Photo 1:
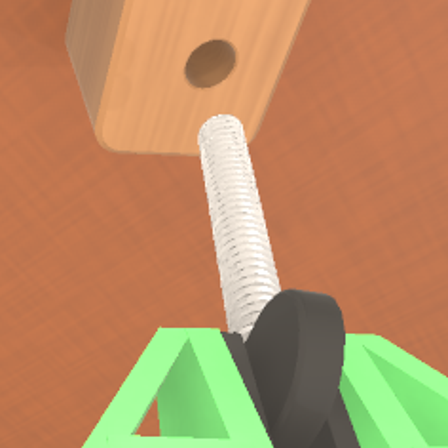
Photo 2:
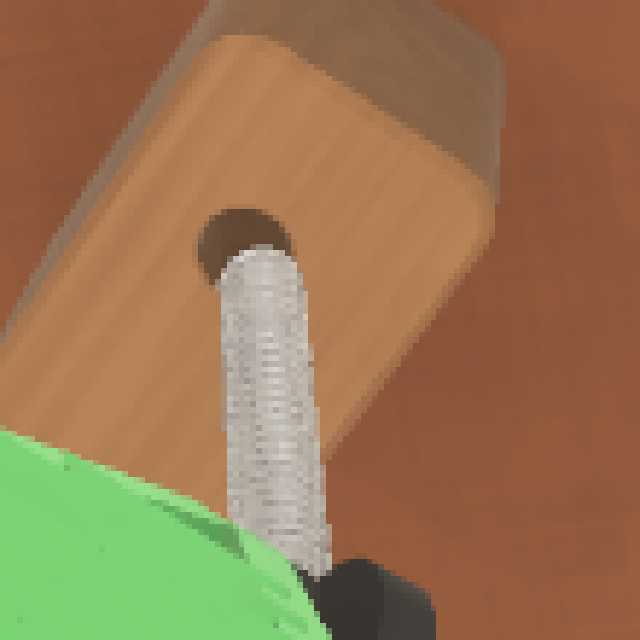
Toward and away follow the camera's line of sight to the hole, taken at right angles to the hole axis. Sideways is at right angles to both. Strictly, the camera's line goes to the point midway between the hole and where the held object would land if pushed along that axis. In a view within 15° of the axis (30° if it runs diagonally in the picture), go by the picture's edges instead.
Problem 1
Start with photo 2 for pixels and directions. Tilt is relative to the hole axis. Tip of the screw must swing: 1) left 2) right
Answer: 2
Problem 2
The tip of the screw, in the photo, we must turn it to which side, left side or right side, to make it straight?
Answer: right
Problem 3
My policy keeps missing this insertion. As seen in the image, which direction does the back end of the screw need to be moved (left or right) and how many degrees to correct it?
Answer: Left, 9 degrees
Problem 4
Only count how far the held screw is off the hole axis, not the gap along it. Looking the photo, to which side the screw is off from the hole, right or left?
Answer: Right
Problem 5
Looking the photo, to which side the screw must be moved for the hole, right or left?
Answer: Left
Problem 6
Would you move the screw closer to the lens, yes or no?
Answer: No
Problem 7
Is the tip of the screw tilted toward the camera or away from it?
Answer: toward
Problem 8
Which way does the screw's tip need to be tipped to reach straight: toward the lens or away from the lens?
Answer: Away from the lens, by 2°.
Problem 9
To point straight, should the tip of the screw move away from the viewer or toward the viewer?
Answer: away
